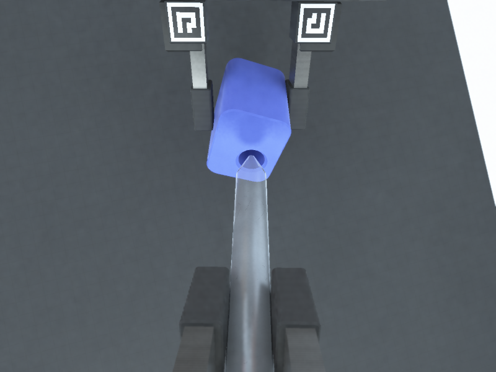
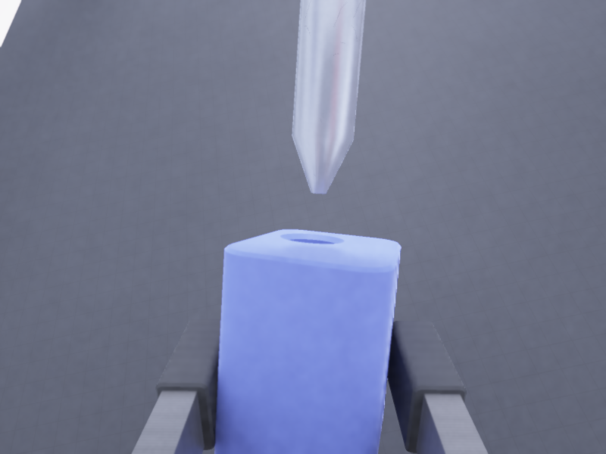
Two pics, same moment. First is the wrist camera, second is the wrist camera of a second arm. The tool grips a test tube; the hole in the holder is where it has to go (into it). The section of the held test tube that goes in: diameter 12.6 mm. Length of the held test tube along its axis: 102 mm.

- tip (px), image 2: (318, 193)

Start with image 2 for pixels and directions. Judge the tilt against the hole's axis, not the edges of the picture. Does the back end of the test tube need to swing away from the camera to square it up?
Yes

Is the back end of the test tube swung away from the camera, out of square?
No

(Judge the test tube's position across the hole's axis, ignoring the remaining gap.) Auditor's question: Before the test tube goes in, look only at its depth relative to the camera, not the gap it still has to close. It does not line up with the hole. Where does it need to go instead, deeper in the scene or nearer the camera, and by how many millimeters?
Deeper in the scene, 13.4 mm
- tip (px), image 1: (251, 157)
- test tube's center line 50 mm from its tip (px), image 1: (250, 256)
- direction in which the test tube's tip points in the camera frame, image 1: [0.01, -0.73, 0.69]
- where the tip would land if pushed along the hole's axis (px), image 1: (251, 140)
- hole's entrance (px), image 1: (251, 161)
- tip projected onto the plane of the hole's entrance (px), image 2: (314, 247)
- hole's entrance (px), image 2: (312, 238)
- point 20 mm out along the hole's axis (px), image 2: (318, 157)
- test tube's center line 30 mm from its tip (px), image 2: (330, 41)
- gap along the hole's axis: 11.6 mm
